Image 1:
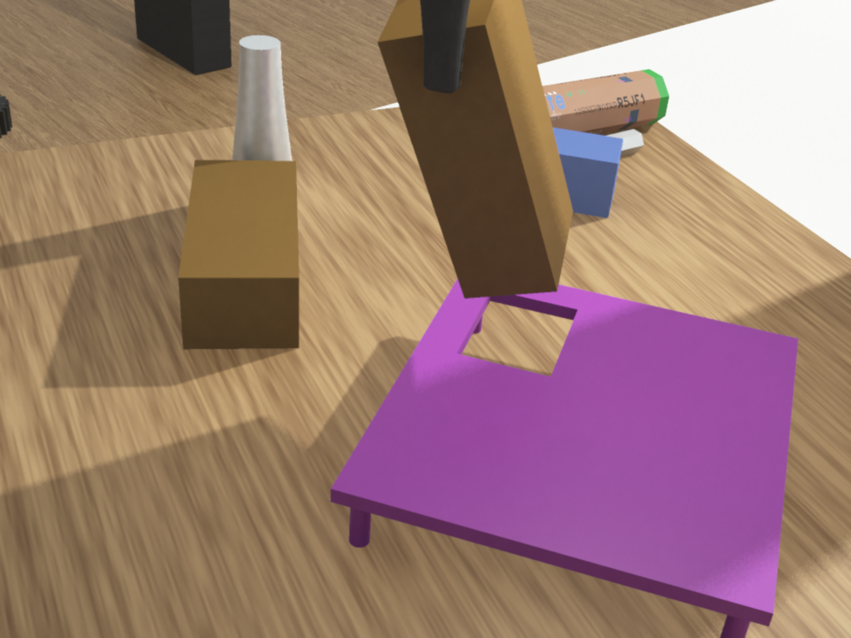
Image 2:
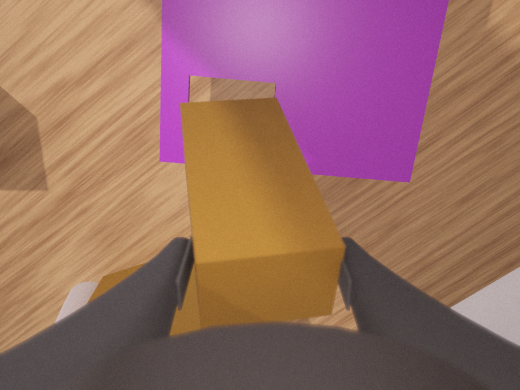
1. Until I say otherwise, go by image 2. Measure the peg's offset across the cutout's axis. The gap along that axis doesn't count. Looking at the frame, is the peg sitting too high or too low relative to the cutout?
Too low
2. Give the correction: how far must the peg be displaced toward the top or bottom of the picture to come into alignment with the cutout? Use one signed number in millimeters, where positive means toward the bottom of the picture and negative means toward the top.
-2.5 mm
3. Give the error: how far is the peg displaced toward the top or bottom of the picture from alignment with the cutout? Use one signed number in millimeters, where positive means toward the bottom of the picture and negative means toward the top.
+2.5 mm
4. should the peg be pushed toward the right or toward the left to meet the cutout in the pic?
toward the left
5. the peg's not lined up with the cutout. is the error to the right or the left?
to the right
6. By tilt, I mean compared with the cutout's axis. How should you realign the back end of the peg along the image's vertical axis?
Tilt it up
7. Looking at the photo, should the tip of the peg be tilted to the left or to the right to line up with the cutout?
To the right.
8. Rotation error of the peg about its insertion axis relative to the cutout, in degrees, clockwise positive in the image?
-5
